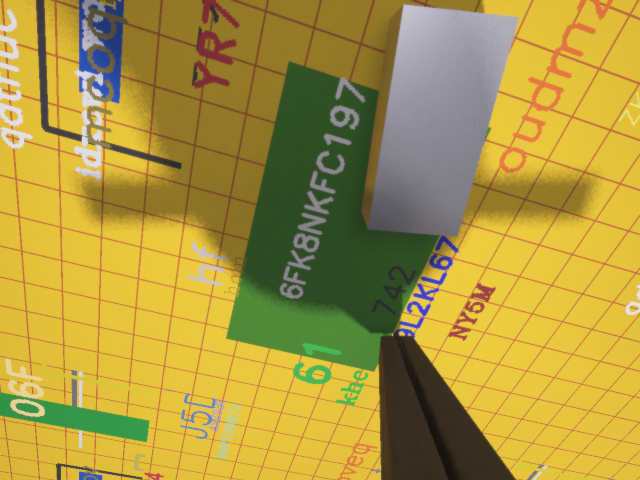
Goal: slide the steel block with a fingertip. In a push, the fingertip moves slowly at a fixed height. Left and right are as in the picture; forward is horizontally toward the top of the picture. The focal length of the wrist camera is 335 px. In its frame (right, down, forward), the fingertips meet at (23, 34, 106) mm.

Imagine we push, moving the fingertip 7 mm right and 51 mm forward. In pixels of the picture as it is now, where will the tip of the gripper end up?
(440, 188)

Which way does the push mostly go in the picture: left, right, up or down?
up

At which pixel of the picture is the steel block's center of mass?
(425, 132)

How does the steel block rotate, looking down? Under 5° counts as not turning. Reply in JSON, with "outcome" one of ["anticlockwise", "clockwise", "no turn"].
{"outcome": "anticlockwise"}

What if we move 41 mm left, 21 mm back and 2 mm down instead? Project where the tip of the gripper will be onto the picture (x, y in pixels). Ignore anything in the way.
(269, 389)

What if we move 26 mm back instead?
(387, 403)
